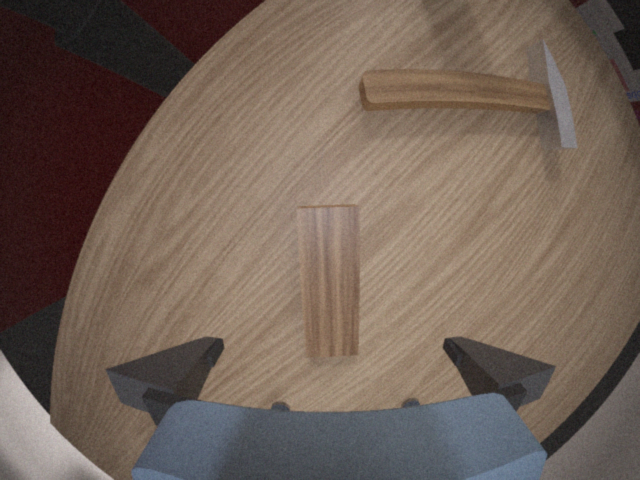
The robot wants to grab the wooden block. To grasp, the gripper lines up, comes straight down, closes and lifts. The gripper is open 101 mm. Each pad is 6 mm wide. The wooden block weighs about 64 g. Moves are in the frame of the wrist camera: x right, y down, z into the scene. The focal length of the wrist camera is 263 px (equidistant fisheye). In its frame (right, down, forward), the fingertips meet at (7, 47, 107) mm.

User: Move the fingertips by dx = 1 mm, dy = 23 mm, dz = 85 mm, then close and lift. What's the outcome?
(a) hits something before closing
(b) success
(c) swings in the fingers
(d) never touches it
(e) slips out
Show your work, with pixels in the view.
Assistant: Open fingertips: (265, 330) and (394, 330)
Their height above the table: 15 mm
Way in: clear.
The fingers overlap it by 9 mm from their tips.
Width at the pads: 39 mm
Once gripped, the pads press on it head-on.
Weight: about 64 g
Center of mass: (330, 284), 39 mm horizontally from the middle of where it's gripped
The pads can hold that.
Answer: b
